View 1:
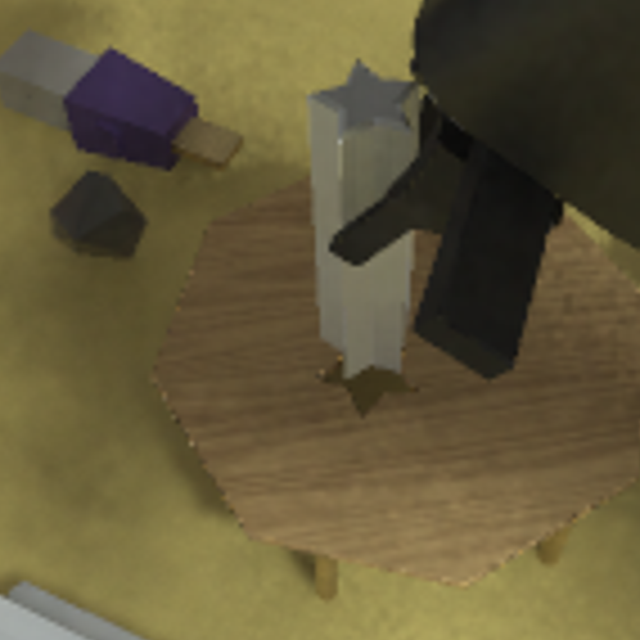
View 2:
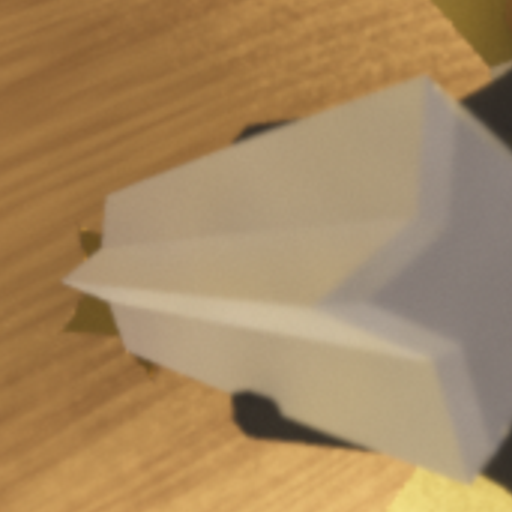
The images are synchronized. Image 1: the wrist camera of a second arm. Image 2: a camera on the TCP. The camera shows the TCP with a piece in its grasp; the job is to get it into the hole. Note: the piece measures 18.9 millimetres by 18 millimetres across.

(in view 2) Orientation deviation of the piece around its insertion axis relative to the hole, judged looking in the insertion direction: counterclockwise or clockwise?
clockwise
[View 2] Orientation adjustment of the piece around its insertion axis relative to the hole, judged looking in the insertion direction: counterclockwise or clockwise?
counterclockwise
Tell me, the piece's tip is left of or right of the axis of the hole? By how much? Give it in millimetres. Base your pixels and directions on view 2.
Left, 1.5 mm
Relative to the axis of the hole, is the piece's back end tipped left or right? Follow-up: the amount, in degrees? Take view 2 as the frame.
Left, 1.0 degrees
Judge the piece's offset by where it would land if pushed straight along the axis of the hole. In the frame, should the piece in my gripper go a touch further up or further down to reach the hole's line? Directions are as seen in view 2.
down
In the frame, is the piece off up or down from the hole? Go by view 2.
up
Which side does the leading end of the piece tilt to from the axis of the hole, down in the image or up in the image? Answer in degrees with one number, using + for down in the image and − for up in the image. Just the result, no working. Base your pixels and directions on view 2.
-0.9
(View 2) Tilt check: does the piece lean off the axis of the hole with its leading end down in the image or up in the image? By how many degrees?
Up, 0.9 degrees
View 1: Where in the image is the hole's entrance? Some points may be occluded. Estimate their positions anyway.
(369, 370)
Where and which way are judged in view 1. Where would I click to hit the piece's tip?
(366, 345)
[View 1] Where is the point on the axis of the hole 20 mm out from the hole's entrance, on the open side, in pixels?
(371, 318)
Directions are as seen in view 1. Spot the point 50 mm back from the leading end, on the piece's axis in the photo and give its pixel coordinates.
(367, 196)
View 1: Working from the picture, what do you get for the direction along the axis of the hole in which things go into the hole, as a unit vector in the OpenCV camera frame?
[0.00, 0.59, 0.80]
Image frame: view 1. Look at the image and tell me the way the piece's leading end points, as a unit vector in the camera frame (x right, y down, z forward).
[0.02, 0.59, 0.81]
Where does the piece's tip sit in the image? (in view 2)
(138, 269)
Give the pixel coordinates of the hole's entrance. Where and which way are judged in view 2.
(139, 291)
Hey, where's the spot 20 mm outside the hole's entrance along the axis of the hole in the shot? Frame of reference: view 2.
(184, 293)
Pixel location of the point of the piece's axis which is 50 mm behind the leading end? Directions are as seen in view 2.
(298, 272)
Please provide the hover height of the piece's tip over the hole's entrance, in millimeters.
5.1 mm
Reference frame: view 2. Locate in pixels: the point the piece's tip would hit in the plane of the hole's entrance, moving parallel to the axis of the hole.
(128, 270)
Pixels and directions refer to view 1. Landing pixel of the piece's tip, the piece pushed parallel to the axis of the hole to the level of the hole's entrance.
(366, 358)
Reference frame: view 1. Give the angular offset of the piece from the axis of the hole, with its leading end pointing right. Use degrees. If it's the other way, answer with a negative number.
+1.2
